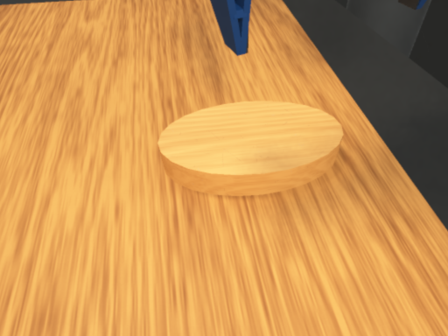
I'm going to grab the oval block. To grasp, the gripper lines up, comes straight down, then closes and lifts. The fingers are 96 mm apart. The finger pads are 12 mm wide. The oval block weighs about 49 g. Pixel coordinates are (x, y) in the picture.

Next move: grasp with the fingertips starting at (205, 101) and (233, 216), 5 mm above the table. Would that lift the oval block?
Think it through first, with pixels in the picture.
Way in: clear.
The fingers overlap it by 11 mm from their tips.
Width at the pads: 58 mm
Once gripped, the pads press on it about 10° from head-on.
Weight: about 49 g
Center of mass: (252, 144), 20 mm horizontally from the middle of where it's gripped
The pads can hold that.
Answer: Yes.
